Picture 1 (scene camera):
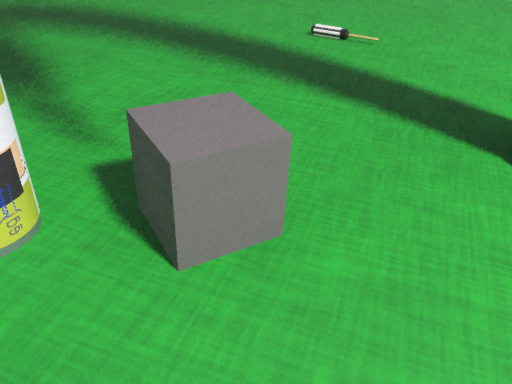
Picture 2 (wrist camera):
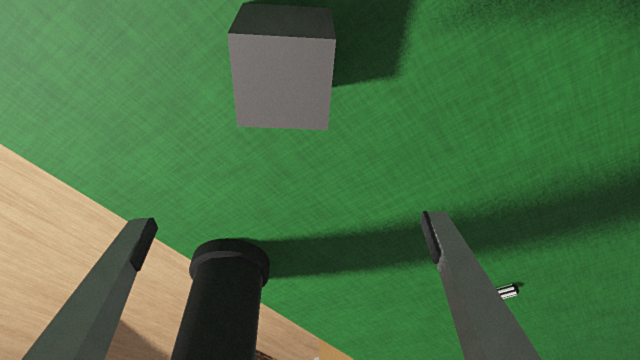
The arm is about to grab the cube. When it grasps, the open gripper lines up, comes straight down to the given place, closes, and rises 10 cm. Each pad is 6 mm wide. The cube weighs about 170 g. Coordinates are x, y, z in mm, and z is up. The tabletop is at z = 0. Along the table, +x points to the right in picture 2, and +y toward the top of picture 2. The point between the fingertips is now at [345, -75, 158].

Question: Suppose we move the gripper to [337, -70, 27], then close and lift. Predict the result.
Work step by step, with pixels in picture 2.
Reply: Open fingertips: [208, 66] and [362, 64]
Their height above the table: 27 mm
Way in: clear.
The fingers overlap it by 31 mm from their tips.
Width at the pads: 57 mm
Once gripped, the pads press on it head-on.
Weight: about 170 g
Center of mass: [284, 66], 1 mm horizontally from the middle of where it's gripped
The pads can hold that.
Answer: It's held firmly, and lifts cleanly.

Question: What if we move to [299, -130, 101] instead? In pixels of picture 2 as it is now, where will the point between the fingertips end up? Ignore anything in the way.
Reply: [223, 212]

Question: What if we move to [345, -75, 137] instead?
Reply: [291, 180]
